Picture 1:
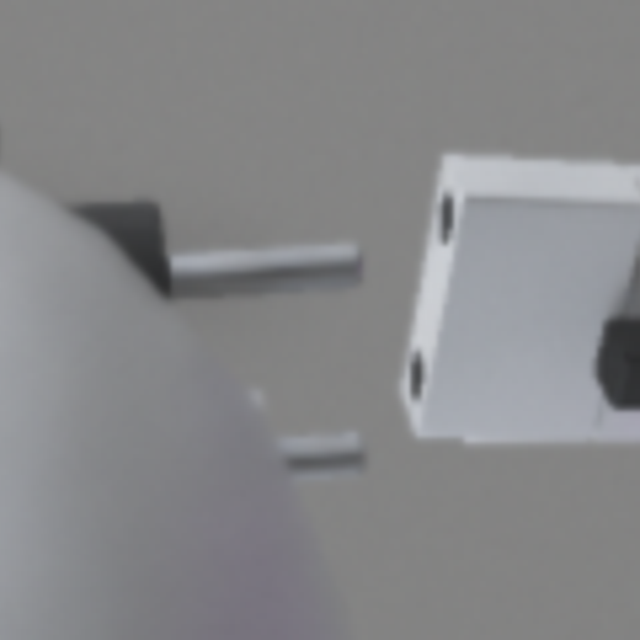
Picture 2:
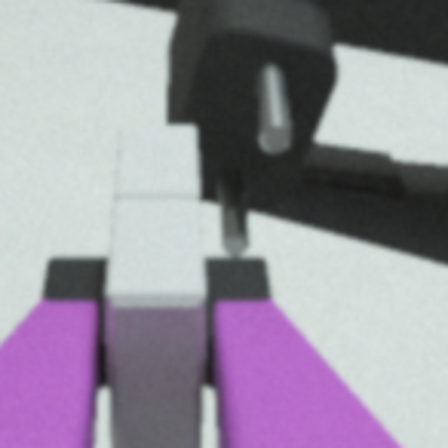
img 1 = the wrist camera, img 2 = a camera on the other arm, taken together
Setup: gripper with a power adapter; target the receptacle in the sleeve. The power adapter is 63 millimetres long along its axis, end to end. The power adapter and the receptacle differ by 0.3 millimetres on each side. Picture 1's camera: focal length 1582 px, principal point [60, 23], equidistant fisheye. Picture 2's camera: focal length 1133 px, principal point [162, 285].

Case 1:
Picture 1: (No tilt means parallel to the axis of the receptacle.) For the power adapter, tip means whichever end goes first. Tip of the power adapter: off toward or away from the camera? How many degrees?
Toward, 2.9°
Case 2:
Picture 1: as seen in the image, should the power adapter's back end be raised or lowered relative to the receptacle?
it should be raised.
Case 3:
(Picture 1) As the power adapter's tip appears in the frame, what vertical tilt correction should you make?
Tip tilted down
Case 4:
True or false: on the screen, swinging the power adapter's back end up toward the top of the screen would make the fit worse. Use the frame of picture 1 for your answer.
False
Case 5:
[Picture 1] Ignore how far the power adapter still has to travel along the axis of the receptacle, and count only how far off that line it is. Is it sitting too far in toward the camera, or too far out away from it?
Too far in toward the camera
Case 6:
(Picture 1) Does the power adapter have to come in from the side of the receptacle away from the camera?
No
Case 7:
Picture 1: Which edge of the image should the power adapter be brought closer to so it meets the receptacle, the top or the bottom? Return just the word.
top
